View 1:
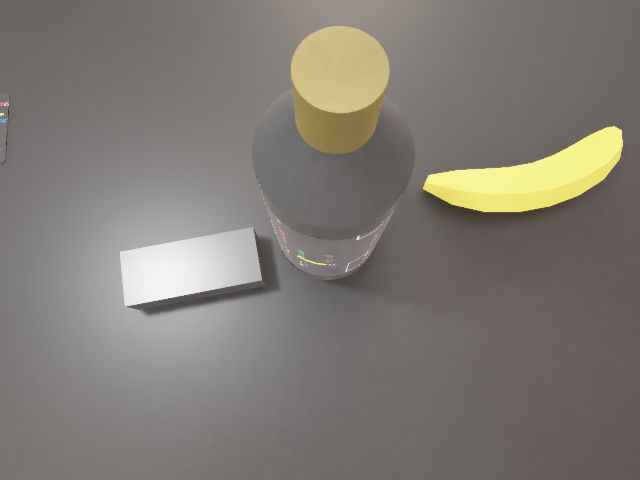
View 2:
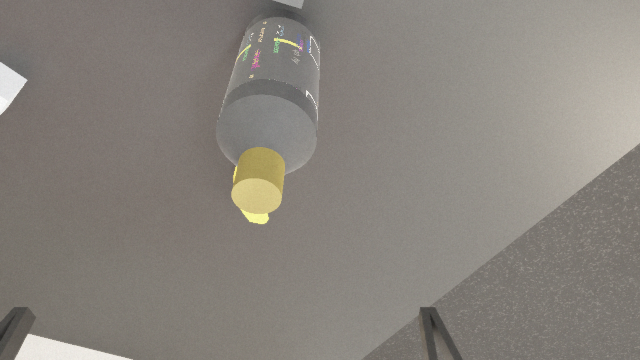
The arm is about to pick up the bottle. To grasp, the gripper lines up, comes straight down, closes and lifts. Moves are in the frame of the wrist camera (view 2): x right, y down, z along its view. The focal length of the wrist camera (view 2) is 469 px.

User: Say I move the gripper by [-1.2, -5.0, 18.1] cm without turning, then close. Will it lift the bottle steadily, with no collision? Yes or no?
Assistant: Yes

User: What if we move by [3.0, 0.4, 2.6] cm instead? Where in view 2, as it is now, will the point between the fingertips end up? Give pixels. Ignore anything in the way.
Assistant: [342, 301]

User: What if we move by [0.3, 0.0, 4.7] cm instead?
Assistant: [259, 273]
